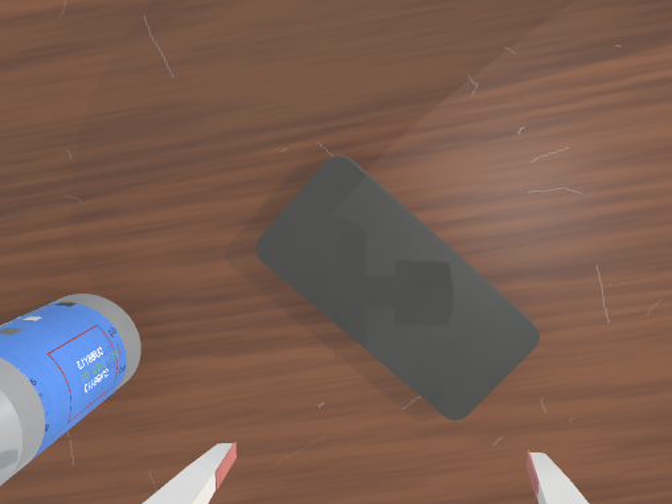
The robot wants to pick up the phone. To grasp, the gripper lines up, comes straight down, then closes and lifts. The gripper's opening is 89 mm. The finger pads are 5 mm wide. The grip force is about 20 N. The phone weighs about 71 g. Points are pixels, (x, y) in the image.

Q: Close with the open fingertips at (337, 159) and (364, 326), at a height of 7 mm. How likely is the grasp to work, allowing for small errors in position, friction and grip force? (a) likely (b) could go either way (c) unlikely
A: c
